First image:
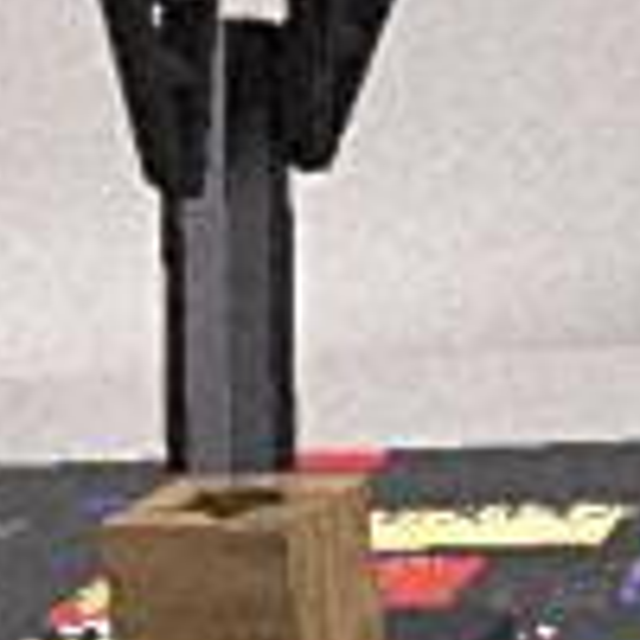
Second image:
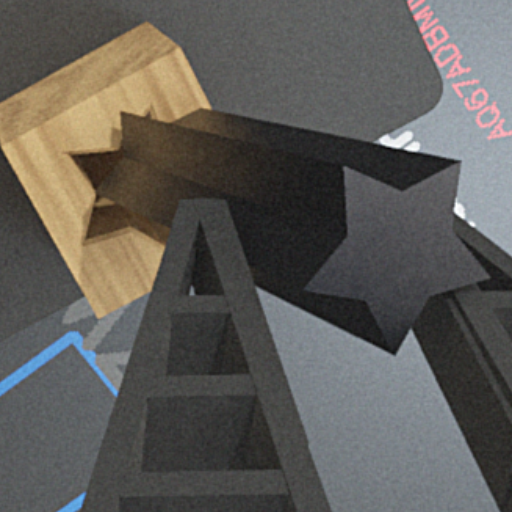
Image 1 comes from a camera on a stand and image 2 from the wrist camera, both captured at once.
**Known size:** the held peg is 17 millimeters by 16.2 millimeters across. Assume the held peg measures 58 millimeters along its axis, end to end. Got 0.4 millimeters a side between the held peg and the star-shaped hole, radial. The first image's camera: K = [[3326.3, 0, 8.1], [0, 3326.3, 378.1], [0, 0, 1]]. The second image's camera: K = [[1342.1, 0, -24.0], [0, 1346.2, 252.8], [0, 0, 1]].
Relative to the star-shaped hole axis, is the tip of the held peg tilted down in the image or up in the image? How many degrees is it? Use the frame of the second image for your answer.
6 degrees down
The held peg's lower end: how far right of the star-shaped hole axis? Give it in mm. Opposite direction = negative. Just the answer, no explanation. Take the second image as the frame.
2
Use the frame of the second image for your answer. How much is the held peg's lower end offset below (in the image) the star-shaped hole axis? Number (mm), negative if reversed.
-3
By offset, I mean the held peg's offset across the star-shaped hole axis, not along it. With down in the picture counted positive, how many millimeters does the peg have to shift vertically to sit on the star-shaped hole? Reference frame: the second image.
3 mm
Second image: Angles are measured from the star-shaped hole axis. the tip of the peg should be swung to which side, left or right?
right
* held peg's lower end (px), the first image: (230,473)
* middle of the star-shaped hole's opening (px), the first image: (233,500)
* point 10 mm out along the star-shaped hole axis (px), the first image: (224,424)
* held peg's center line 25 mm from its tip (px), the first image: (227,278)
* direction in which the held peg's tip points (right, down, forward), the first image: [0.02, 1.00, 0.00]
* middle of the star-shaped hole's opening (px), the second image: (138,187)
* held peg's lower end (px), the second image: (160,167)
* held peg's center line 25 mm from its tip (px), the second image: (240,195)
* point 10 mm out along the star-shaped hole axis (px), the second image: (150,206)
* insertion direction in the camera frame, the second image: [-0.03, -0.28, 0.96]
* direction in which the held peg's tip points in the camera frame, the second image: [-0.21, -0.18, 0.96]
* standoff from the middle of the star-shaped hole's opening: 3 mm
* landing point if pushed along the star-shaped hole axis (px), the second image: (156,162)
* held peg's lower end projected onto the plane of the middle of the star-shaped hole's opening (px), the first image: (233,493)
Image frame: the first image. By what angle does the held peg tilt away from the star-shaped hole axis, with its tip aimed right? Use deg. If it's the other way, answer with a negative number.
-5
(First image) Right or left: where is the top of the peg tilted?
right
